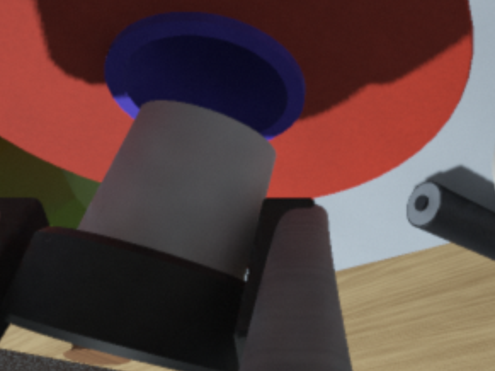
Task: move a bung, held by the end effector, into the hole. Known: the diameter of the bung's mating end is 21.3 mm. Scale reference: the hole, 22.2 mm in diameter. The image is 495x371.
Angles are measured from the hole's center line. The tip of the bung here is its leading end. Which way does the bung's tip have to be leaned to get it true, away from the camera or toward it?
Away
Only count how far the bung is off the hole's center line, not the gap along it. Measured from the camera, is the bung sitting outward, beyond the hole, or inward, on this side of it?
Outward
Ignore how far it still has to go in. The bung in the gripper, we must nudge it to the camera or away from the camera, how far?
To the camera, 3.6 mm.
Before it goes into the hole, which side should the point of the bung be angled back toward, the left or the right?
It should be angled back toward the left.
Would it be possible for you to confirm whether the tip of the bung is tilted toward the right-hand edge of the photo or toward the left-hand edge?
It is tilted toward the right-hand edge.
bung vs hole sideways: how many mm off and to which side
1.3 mm, right
